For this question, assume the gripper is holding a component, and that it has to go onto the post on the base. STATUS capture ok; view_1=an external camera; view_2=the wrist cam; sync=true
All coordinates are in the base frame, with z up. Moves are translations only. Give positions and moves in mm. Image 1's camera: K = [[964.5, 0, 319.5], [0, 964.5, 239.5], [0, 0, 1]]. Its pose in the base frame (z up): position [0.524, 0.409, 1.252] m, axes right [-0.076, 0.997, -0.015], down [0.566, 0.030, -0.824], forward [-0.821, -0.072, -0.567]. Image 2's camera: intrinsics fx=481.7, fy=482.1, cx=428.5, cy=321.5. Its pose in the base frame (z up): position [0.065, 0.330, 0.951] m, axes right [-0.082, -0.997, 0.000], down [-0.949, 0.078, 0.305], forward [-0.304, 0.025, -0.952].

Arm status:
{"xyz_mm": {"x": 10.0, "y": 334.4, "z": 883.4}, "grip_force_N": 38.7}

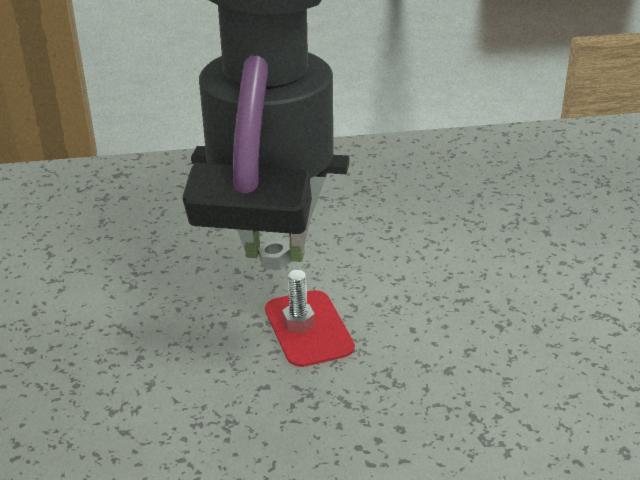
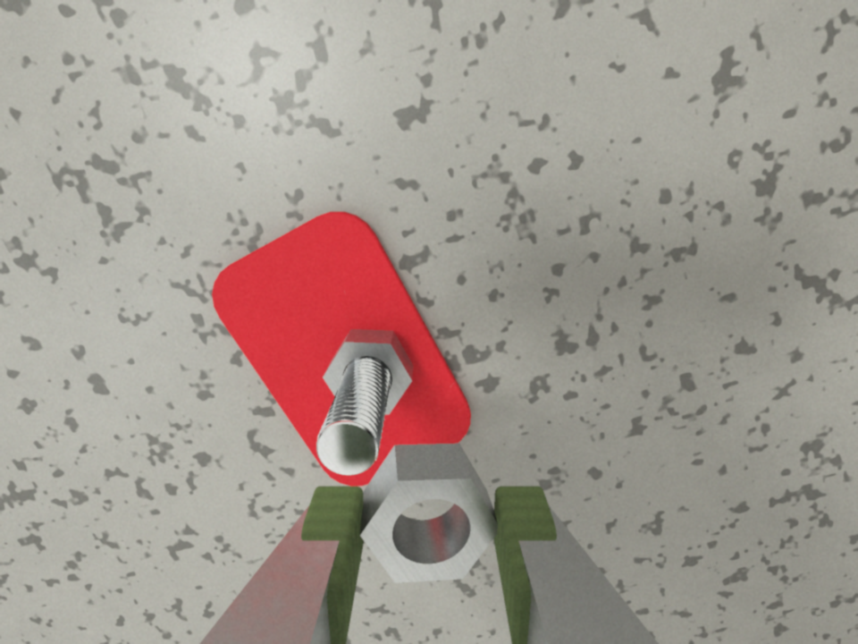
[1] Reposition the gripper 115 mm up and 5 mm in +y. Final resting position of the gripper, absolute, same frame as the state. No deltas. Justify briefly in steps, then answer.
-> Now at {"x": 10.0, "y": 334.4, "z": 883.4}
Move by {"x": 0.0, "y": 5.0, "z": 115.0}
x: 10.0 + 0.0 = 10.0
y: 334.4 + 5.0 = 339.4
z: 883.4 + 115.0 = 998.4
=> {"x": 10.0, "y": 339.4, "z": 998.4}
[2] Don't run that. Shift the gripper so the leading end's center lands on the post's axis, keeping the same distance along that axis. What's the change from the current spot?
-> {"x": 5.5, "y": 14.2, "z": 0.0}
